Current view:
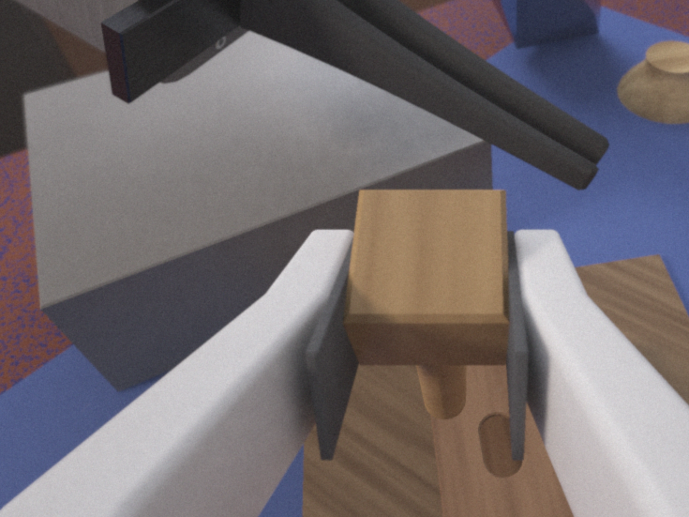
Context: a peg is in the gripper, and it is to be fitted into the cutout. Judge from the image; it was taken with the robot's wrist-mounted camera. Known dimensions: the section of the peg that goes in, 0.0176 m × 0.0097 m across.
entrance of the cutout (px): (500, 443)
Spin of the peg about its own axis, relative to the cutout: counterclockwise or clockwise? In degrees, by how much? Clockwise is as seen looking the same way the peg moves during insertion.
clockwise, 10°
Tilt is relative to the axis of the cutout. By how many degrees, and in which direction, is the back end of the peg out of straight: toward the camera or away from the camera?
9°, toward the camera
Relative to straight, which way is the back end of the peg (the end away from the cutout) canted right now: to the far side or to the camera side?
Camera side
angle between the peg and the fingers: 59°
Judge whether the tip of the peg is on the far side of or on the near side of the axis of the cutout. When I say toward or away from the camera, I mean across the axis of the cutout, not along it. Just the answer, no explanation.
far side
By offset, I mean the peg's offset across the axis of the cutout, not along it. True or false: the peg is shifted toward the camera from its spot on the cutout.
False
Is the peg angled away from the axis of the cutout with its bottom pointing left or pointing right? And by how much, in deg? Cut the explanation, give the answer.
left, 1°
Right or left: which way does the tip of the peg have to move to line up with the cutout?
right
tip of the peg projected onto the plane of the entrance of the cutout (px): (455, 442)
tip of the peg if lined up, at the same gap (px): (499, 383)
